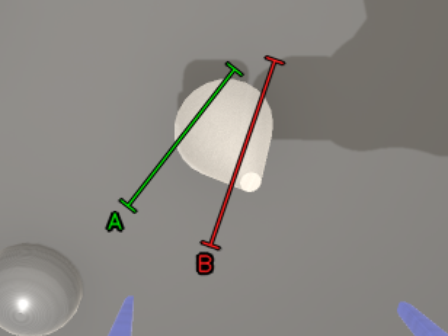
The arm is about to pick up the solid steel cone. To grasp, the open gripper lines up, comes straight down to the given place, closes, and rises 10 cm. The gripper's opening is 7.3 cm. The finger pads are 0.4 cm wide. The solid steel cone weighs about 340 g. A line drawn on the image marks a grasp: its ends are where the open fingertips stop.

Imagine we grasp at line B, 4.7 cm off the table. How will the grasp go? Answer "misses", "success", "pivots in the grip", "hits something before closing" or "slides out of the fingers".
success
